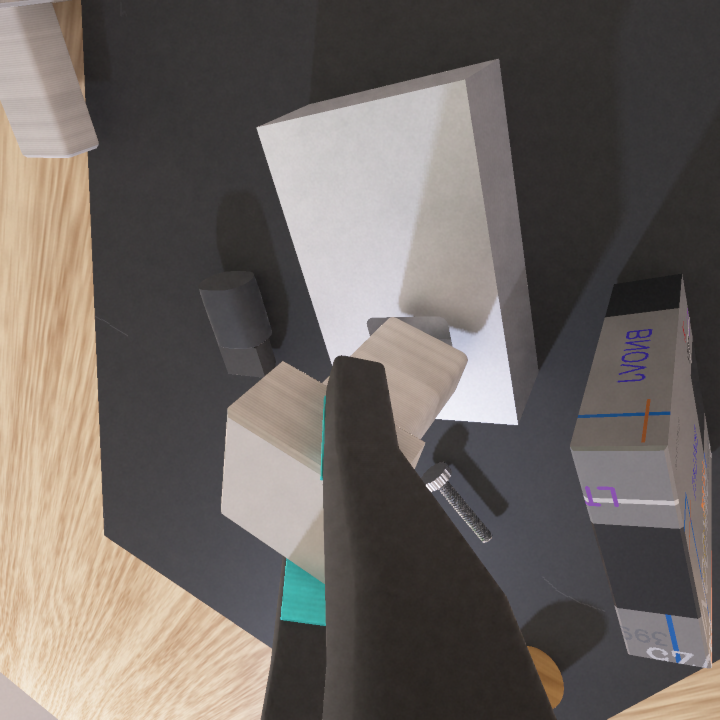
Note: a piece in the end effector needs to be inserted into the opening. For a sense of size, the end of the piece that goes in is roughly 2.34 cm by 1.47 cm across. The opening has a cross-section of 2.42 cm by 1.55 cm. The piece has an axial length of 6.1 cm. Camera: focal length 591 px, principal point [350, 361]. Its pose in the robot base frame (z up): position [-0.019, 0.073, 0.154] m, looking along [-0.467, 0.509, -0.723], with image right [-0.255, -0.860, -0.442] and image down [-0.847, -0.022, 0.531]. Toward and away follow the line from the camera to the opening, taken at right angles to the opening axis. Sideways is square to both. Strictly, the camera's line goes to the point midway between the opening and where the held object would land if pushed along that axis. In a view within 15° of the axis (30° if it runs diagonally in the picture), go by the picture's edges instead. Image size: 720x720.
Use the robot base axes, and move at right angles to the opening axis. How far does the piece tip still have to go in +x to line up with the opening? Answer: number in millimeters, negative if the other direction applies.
0.0
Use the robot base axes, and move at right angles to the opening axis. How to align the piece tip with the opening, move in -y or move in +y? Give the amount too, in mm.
+y, 6.2 mm
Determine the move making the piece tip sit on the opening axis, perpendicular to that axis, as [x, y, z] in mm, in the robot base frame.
[0.0, 6.2, 0.0]
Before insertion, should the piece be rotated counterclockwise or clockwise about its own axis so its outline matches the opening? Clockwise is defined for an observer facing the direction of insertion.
Counterclockwise
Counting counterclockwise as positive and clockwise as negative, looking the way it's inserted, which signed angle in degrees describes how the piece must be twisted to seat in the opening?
28°
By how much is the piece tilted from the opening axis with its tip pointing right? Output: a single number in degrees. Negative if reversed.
4
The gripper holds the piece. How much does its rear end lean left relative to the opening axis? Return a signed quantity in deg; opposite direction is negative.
4
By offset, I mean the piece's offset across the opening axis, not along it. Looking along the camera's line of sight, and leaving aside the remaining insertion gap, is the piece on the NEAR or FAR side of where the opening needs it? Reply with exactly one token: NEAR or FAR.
NEAR
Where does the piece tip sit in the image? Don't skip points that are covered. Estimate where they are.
[423, 353]
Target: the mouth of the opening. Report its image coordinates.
[410, 341]
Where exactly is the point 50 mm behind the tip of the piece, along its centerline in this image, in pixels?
[318, 475]
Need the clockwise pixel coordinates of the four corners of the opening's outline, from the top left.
[364, 317], [446, 316], [456, 366], [377, 364]
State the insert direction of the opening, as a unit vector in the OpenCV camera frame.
[0.44, -0.53, 0.72]
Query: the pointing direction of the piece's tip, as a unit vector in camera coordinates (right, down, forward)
[0.51, -0.50, 0.70]
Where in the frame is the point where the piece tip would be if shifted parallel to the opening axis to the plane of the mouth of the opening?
[431, 341]
